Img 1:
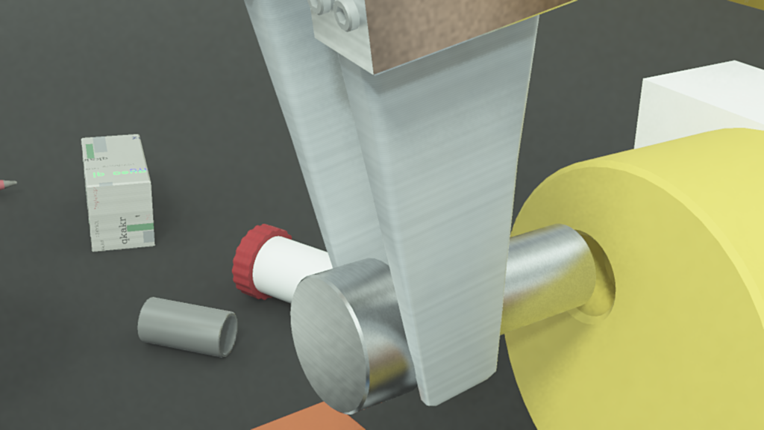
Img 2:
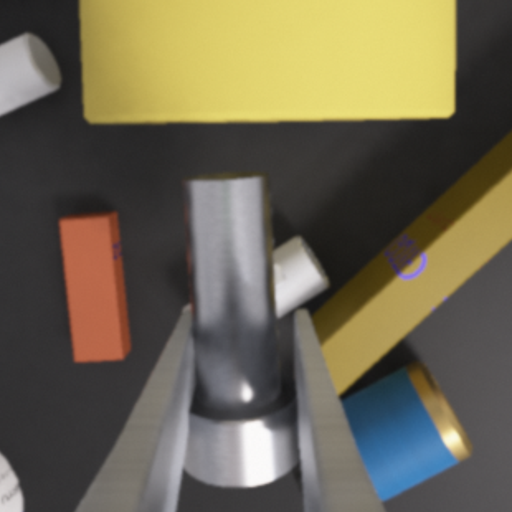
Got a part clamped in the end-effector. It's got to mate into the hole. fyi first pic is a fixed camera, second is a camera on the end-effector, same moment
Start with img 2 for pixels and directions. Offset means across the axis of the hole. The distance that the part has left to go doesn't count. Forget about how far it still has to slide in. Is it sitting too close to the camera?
Yes

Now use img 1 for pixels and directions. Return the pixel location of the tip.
(565, 265)

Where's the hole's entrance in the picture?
(581, 276)

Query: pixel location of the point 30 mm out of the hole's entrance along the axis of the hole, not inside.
(479, 308)

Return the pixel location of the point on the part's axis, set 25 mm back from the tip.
(477, 294)

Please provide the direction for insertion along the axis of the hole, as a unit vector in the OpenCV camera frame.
[0.84, -0.21, 0.50]

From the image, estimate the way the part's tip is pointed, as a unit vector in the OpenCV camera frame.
[0.82, -0.22, 0.53]

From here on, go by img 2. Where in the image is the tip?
(226, 176)

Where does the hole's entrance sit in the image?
(200, 121)

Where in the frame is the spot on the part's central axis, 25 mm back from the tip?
(232, 288)

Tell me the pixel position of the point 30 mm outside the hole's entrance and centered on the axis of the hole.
(203, 247)

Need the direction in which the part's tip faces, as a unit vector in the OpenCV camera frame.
[-0.05, -1.00, -0.07]

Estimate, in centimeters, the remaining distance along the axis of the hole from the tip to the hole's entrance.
1.22 cm

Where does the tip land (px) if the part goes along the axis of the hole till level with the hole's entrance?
(224, 120)

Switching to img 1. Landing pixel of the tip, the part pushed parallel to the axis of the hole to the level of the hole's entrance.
(606, 253)

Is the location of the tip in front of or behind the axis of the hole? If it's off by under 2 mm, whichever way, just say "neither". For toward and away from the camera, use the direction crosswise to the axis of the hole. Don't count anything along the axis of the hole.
in front

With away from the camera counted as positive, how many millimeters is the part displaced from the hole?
-11.0 mm

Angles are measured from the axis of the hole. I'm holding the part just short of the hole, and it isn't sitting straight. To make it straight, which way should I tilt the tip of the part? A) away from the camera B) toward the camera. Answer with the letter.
B

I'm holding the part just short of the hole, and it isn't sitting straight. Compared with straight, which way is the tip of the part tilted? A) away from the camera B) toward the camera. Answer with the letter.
A
